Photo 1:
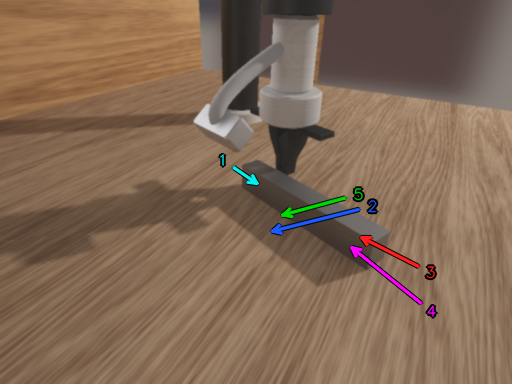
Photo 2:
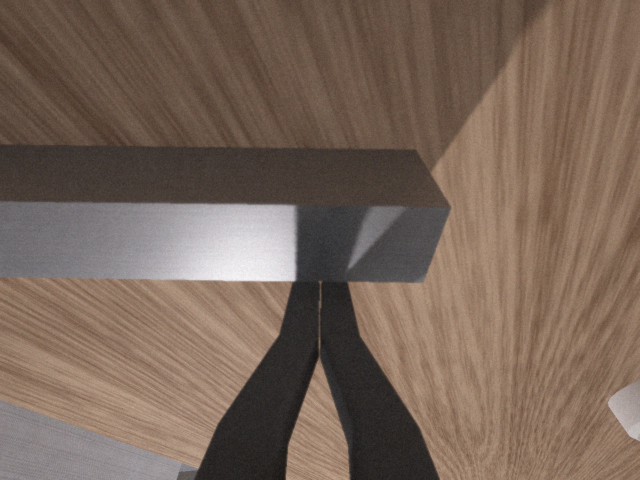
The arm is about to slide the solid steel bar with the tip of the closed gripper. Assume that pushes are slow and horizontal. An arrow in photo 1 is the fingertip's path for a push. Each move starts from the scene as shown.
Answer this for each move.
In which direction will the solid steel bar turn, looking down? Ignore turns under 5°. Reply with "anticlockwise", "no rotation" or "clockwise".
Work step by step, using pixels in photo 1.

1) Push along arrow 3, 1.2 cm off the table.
Center of mass: (303, 205)
Path: (418, 266) to (361, 237)
The line of the push goes through the center of mass.
That leaves almost no lever to turn it.
Answer: no rotation

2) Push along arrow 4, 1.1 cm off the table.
Center of mass: (303, 205)
Path: (420, 302) to (352, 247)
The line of the push goes through the center of mass.
That leaves almost no lever to turn it.
Answer: no rotation
